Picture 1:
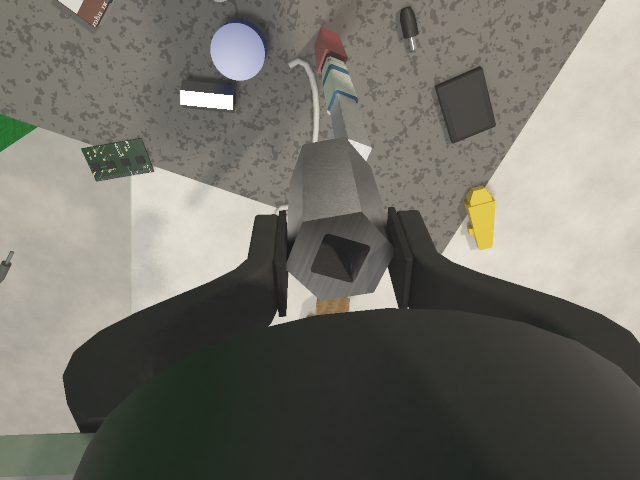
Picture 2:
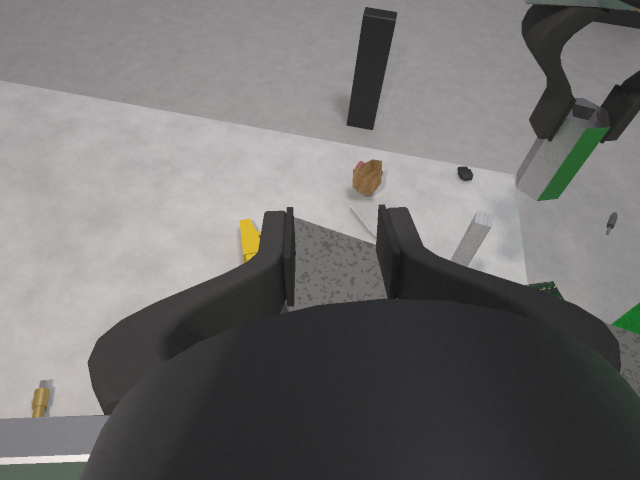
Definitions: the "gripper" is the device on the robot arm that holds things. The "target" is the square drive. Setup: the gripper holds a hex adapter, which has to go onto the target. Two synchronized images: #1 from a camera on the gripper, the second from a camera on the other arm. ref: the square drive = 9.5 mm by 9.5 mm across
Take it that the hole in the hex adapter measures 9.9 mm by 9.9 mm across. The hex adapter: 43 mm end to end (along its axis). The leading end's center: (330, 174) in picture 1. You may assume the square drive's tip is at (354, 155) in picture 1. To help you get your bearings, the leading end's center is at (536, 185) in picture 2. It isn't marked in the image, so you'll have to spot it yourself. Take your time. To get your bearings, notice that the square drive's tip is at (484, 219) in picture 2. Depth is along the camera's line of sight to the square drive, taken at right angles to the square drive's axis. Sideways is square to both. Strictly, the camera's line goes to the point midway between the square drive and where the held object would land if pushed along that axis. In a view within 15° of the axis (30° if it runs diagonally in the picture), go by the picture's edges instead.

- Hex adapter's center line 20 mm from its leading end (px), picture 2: (556, 154)
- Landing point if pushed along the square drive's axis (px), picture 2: (506, 231)
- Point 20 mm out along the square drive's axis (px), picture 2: (497, 194)
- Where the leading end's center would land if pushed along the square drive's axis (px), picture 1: (325, 131)
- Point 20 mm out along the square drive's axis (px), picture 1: (360, 178)
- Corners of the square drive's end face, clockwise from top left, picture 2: (476, 210), (493, 215), (491, 227), (474, 222)
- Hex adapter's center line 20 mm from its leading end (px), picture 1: (333, 207)
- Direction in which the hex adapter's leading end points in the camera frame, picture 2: [-0.08, 0.61, 0.79]
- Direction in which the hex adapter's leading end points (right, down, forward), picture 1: [-0.03, -0.54, 0.84]
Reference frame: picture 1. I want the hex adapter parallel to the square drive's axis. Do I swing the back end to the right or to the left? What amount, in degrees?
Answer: 0 deg
